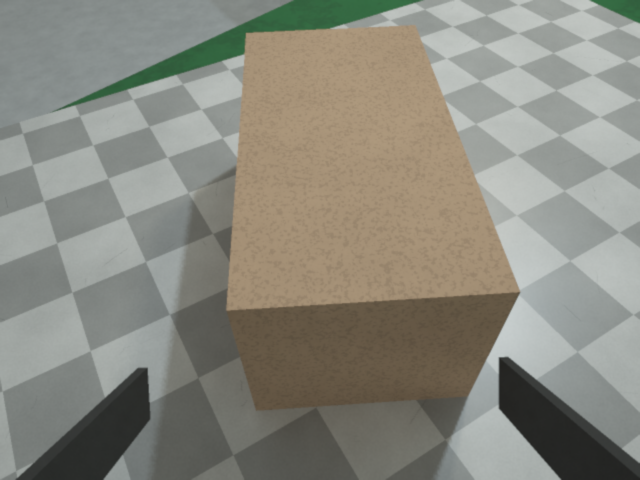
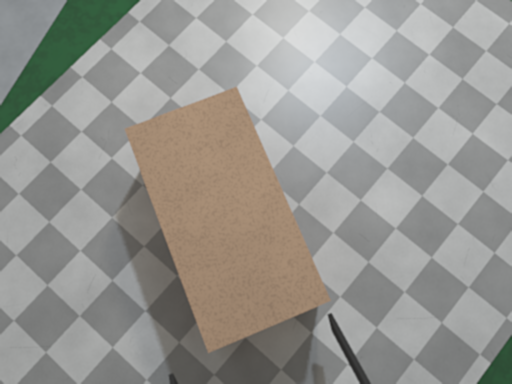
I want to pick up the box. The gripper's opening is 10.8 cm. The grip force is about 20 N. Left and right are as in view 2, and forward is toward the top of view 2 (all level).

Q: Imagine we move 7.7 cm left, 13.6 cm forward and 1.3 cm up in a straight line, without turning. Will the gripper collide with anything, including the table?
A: Yes.
